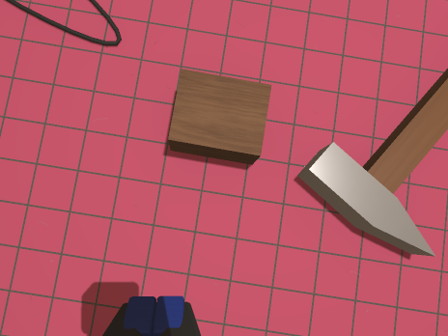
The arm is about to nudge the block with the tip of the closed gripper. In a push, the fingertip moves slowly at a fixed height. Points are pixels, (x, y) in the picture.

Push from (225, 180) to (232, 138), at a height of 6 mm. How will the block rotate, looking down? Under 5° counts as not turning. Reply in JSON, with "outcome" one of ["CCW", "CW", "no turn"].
{"outcome": "CCW"}
